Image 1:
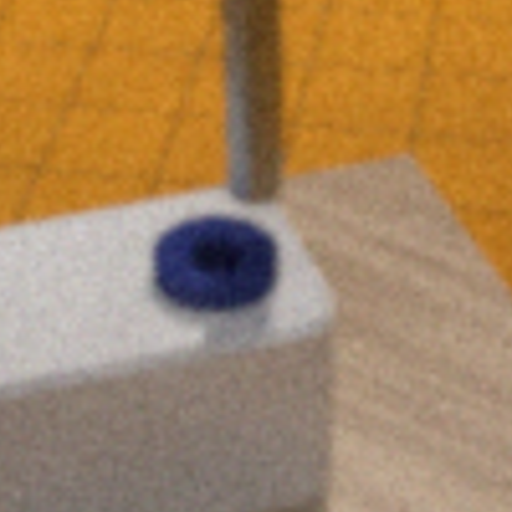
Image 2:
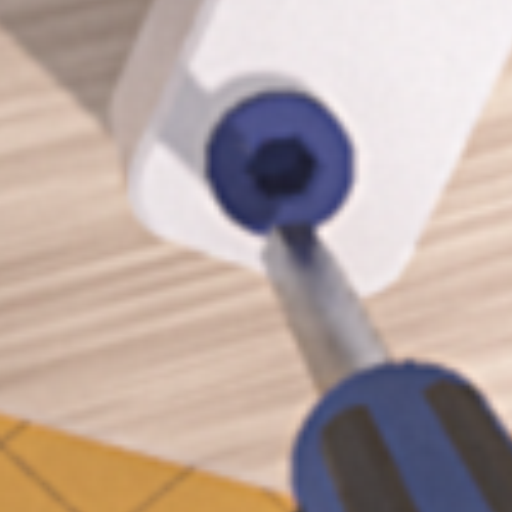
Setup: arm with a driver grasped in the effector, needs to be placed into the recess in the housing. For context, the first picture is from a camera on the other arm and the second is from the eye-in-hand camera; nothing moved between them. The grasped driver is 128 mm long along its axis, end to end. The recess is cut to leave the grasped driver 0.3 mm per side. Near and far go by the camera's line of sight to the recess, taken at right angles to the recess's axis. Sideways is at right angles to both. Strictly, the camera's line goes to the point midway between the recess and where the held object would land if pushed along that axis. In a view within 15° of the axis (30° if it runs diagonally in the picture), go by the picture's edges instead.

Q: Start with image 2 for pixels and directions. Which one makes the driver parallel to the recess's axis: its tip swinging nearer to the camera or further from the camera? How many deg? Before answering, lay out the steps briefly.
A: If it were straight, the driver would be seen about 23° from end-on
It's seen about 21° from end-on
Its back end leans 23 - 21 = 2° nearer to the camera, so its tip points further from the camera
=> 2 deg nearer
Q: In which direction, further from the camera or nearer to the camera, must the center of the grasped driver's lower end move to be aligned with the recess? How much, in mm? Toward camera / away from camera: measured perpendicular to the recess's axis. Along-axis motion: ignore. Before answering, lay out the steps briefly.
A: Image 2: tip at [293, 249], recess at [283, 169]
Image 1: tip at [256, 192], recess at [215, 252]
Let g be the gap along the axis, d the offset away from image 2's camera, and s the offset to the right in image 2
s ≈ -3.6 mm
In image 2 it looks 9.6 mm out along the axis: 0.35 g + 0.94 d + 0.02 s = 9.6
In image 1 it looks 9.1 mm out along the axis: 0.8 g + 0.55 d + 0.24 s = 9.1
Solving: g = 7.2 mm, d = 7.6 mm
=> 7.6 mm nearer
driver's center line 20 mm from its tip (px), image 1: [253, 83]
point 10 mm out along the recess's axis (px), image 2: [297, 194]
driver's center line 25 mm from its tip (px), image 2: [328, 320]
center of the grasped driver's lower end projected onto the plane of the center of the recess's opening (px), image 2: [283, 230]
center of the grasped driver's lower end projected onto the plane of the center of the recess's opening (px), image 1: [256, 230]
